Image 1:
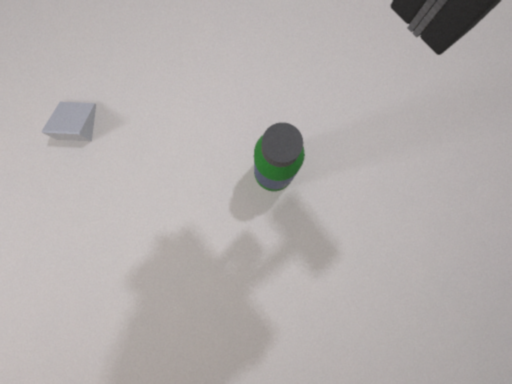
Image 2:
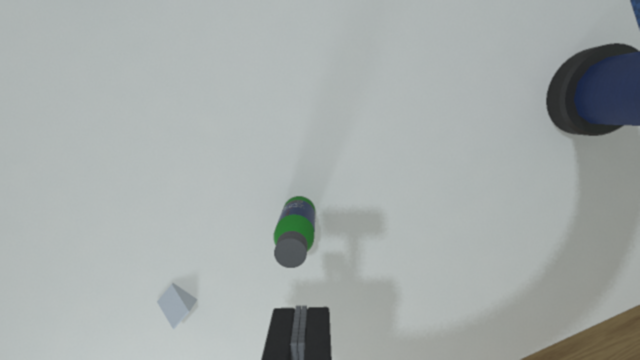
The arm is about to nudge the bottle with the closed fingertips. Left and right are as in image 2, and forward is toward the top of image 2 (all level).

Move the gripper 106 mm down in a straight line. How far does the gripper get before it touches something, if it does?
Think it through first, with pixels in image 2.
Path of the gripper's tip: (302, 321) to (311, 220)
Height above the table: 213 mm to 107 mm
Nothing is in the way.
Answer: All the way
